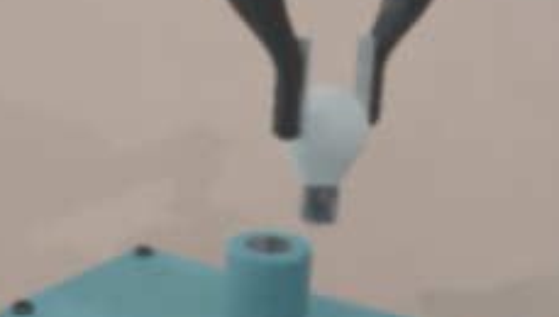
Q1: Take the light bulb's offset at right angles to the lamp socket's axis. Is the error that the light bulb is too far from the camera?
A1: Yes
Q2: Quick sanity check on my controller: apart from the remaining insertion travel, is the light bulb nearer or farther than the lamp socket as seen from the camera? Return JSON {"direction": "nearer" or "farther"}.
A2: {"direction": "farther"}
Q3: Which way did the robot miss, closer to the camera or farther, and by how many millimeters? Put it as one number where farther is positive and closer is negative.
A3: +21 mm
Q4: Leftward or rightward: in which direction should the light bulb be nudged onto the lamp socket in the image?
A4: Leftward
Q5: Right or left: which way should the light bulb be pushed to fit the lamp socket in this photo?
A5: It should be pushed to the left.
